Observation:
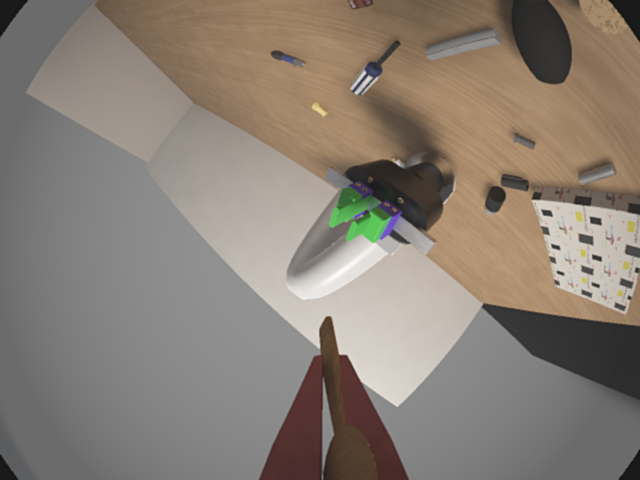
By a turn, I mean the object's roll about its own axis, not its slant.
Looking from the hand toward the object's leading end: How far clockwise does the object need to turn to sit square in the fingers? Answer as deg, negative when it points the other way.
-28
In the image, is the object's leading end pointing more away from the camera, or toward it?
Away
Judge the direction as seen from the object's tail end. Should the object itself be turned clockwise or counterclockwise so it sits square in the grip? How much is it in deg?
Counterclockwise, 28 deg
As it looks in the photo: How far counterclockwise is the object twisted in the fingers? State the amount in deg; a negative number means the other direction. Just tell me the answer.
-28
